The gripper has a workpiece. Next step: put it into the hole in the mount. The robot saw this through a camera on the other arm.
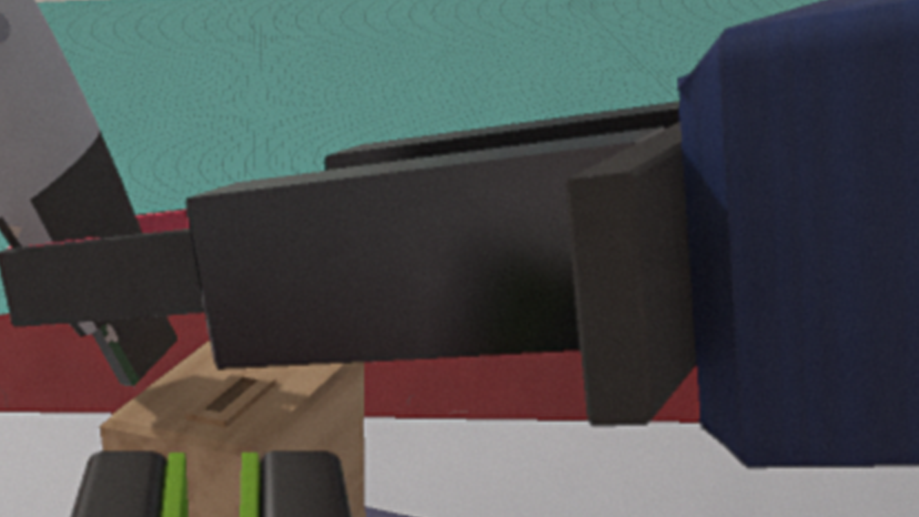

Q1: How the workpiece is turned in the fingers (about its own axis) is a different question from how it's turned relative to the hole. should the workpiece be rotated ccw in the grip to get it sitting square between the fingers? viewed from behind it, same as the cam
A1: yes

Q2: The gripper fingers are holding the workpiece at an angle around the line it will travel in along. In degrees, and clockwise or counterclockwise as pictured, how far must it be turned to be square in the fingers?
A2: 16 degrees, counterclockwise

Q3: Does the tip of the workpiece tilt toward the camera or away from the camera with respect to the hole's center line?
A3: Away

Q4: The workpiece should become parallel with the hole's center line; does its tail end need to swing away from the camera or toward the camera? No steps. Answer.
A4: Away

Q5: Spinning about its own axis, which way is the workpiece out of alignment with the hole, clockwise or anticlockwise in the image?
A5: It's out clockwise.

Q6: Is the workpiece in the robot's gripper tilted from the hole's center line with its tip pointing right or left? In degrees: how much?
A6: Right, 20°

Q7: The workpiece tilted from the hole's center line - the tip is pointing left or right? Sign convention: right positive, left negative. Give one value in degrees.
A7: 20

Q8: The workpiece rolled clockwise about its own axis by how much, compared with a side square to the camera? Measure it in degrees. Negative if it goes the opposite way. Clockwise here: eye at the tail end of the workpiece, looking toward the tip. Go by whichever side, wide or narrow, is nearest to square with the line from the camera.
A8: -34

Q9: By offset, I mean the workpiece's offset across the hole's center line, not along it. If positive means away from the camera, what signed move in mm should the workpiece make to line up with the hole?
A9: -9.4 mm

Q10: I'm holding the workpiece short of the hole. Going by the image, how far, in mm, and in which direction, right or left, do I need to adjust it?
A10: 12.5 mm, right

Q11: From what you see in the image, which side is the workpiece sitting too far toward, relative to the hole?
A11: The left

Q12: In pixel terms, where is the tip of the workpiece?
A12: (150, 362)

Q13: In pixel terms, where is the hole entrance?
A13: (231, 394)

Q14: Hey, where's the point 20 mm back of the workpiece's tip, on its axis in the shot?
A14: (94, 260)

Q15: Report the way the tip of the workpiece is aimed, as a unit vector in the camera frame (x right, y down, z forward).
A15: [0.37, 0.71, 0.61]

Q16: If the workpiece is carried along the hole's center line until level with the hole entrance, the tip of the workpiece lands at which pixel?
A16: (152, 375)
